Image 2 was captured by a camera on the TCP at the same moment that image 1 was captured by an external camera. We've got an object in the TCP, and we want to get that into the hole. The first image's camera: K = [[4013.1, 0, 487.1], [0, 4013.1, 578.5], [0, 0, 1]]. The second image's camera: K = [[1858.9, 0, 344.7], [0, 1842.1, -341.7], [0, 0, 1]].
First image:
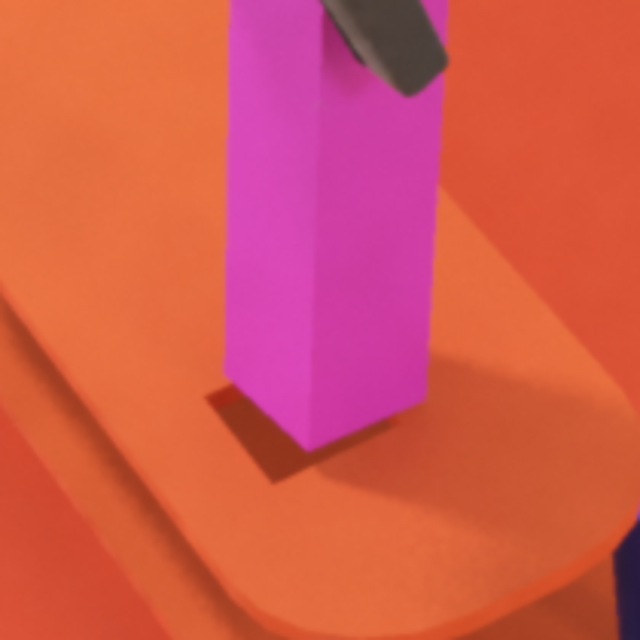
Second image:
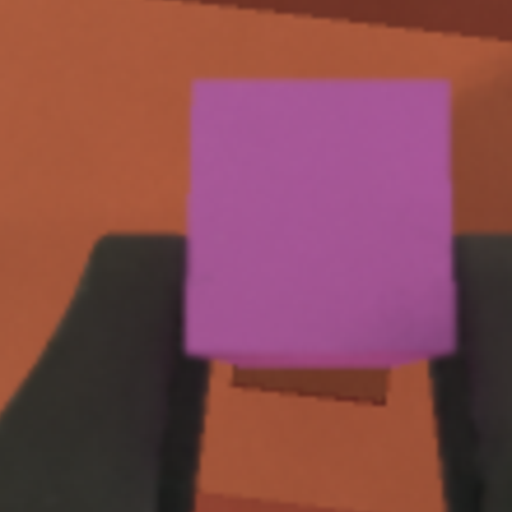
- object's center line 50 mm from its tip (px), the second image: (320, 247)
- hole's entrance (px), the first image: (302, 410)
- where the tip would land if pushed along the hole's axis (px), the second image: (319, 284)
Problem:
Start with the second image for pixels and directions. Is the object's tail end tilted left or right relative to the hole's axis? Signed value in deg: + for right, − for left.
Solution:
-1
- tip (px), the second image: (320, 286)
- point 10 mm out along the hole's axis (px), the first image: (290, 336)
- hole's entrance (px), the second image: (317, 315)
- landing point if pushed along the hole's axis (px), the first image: (326, 397)
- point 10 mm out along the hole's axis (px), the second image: (319, 332)
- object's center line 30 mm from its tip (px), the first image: (333, 131)
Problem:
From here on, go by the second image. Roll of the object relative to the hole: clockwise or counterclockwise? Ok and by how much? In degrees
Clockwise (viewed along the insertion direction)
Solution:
counterclockwise, 7 degrees
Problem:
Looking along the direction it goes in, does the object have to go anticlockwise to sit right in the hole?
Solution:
No
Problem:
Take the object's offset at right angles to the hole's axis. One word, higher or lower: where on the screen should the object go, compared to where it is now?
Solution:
lower
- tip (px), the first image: (324, 386)
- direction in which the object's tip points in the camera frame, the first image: [-0.05, 0.74, 0.67]
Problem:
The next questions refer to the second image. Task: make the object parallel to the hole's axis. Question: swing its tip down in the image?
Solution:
no
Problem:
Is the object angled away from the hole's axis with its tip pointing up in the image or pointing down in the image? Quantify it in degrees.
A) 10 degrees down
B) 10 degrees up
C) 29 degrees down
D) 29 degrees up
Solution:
A
